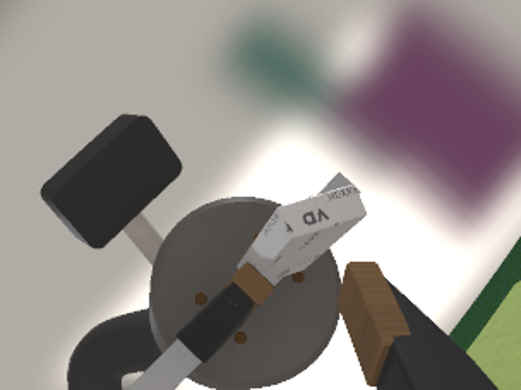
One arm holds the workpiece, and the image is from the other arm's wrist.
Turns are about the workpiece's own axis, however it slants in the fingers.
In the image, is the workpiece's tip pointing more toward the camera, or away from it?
Toward
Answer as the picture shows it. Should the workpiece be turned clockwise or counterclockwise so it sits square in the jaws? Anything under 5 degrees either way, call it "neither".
Counterclockwise
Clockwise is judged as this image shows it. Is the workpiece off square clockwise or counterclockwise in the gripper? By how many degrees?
26.7 degrees clockwise
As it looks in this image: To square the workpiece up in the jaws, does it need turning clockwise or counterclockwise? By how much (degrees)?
26.7 degrees counterclockwise
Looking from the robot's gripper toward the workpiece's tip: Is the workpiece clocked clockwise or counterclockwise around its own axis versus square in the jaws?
Counterclockwise
